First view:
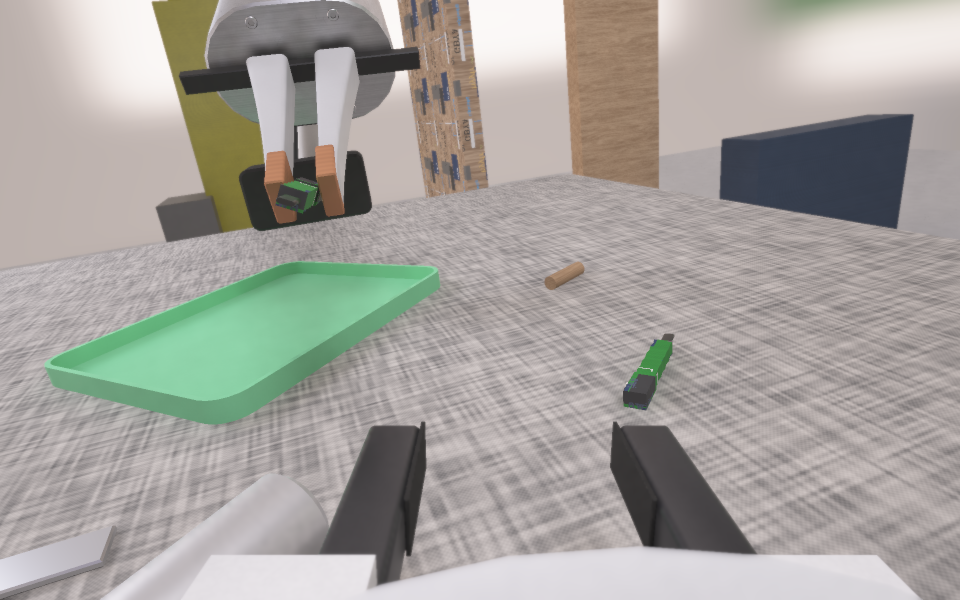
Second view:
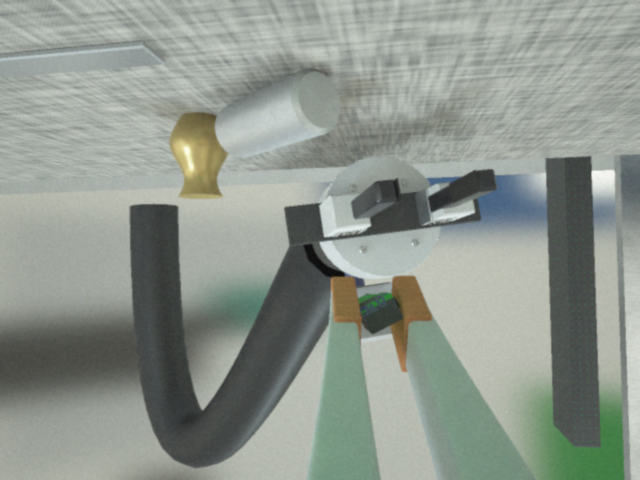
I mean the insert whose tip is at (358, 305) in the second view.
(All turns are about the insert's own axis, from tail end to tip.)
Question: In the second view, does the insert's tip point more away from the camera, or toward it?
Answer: Away
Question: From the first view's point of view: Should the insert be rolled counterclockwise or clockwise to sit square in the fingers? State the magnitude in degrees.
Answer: Counterclockwise, 26 degrees
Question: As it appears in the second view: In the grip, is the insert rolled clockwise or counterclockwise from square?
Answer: Counterclockwise
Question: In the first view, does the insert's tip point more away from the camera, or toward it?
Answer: Toward
